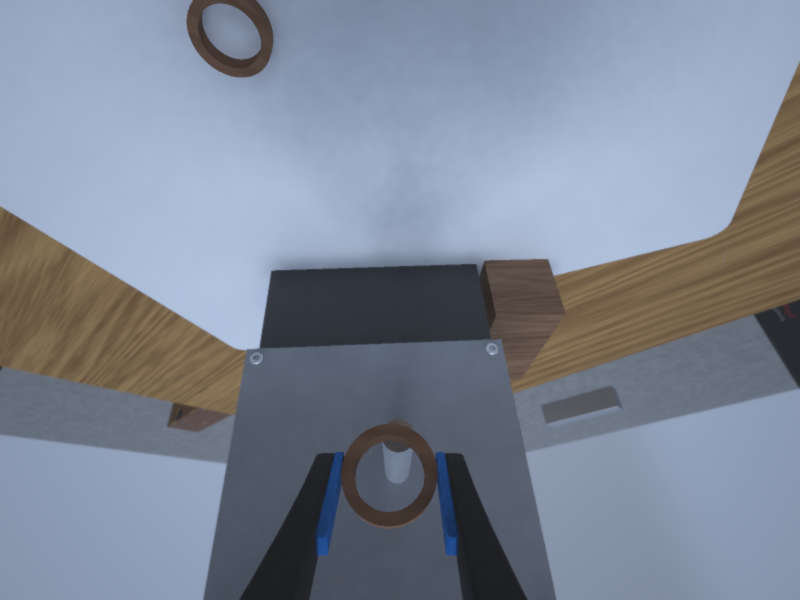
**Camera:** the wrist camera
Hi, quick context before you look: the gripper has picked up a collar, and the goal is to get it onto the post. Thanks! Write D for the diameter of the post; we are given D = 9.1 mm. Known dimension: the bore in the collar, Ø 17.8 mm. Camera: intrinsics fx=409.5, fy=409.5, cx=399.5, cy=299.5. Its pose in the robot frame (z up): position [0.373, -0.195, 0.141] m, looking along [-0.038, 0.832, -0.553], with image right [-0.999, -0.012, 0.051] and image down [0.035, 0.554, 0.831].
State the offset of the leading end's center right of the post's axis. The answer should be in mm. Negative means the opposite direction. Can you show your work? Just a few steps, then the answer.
Leading end at (389, 476), post at (398, 435)
Gap along the axis ≈ 1.9 mm
Pushed straight on, it lands at (389, 477)
Its miss has a component of 8.0 px left
Scale that way ≈ 3.71 px/mm
Offset = 8.0 / 3.71 = 2.2 mm
So: -2.2
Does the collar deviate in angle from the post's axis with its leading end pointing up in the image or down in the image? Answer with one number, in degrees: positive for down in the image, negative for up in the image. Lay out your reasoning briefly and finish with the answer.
Leading end at (389, 476)
10 mm back along its center line: (388, 467)
If it were straight, that would be at (389, 468)
The difference has a component of 0.2 px up in the image
At about 4.45 px/mm, that's 0.2 / 4.45 = 0.0 mm
Its back end leans asin(0.0 / 10) = 0° that way
So: 0
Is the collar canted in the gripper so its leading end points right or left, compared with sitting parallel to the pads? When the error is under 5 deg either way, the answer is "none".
none
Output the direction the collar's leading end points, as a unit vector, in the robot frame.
[-0.02, 1.00, 0.01]
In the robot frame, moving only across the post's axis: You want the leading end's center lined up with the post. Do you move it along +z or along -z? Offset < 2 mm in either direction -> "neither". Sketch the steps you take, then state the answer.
Move right ≈ 2.2 mm, along [-1.00, 0.00, 0.05]
Move down in the image ≈ -10.9 mm, along [0.05, 0.00, 1.00]
z: 2.2 × 0.05 + -10.9 × 1.0 = -10.8 mm
So: -z
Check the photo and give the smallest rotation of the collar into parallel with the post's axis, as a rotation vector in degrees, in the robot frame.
[0, 0, -1]
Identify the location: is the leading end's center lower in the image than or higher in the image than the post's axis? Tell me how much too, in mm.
lower, 10.9 mm
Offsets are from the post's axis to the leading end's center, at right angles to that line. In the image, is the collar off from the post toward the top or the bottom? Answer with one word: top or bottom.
bottom
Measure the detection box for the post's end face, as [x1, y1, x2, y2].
[381, 419, 414, 452]
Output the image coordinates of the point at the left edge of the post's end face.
(381, 435)
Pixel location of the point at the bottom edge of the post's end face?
(398, 452)
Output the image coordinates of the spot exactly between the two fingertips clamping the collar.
(390, 460)
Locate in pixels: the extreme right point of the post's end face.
(414, 435)
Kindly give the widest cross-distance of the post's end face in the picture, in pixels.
33 px
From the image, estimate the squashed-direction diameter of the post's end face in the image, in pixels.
33 px
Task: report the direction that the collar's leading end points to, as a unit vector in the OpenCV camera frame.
[0.00, 0.56, 0.83]
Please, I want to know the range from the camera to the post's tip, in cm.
11.9 cm
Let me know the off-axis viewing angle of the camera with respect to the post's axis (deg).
15 deg
